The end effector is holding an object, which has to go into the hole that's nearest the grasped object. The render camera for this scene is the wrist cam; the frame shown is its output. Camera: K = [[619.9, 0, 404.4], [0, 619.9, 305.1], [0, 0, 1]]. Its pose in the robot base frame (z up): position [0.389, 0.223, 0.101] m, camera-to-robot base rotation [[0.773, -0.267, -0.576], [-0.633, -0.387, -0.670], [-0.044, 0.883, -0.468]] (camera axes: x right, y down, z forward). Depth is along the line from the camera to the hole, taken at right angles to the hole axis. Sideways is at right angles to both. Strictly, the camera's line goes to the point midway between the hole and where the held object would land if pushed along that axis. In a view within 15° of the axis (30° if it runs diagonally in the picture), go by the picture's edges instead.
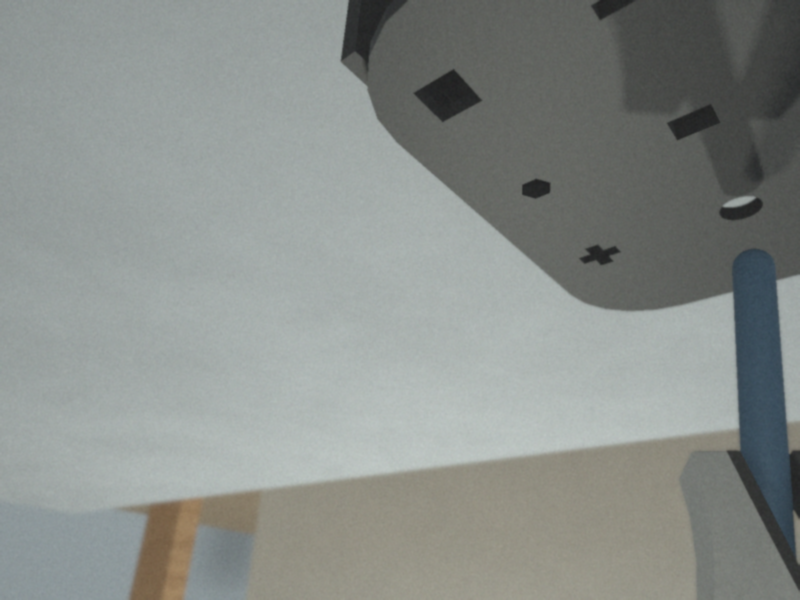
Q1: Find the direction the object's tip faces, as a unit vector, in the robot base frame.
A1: [0.15, 0.01, -0.99]
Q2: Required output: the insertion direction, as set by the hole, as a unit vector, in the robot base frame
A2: [0.00, 0.00, -1.00]
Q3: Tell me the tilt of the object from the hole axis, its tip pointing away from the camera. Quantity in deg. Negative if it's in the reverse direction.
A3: -1
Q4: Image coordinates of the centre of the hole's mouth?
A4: (740, 208)
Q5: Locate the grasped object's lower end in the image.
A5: (752, 251)
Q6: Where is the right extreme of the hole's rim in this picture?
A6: (762, 202)
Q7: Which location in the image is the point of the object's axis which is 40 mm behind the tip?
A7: (766, 486)
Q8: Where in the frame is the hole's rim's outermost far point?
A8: (743, 218)
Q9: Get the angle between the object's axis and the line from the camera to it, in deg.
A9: 62 degrees
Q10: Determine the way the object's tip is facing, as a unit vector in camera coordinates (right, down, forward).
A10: [0.16, -0.92, 0.37]
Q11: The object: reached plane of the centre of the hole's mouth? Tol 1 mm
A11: no
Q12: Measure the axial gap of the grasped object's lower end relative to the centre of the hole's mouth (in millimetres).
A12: 9 mm
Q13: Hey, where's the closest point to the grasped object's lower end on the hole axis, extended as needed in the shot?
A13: (751, 251)
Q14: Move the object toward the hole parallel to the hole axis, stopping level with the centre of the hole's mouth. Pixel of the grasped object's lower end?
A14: (741, 208)
